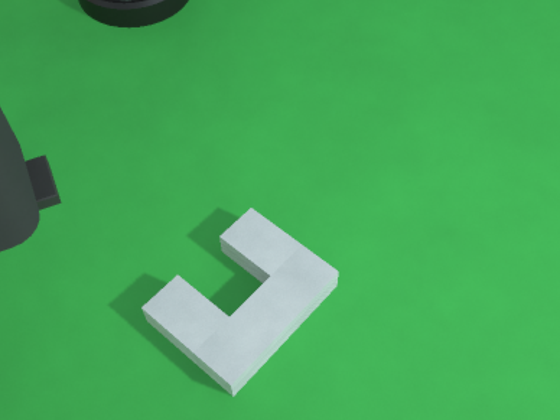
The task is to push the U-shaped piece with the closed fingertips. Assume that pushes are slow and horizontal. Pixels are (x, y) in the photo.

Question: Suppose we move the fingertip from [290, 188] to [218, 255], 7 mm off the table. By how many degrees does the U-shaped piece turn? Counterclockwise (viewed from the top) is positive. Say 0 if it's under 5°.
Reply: 25
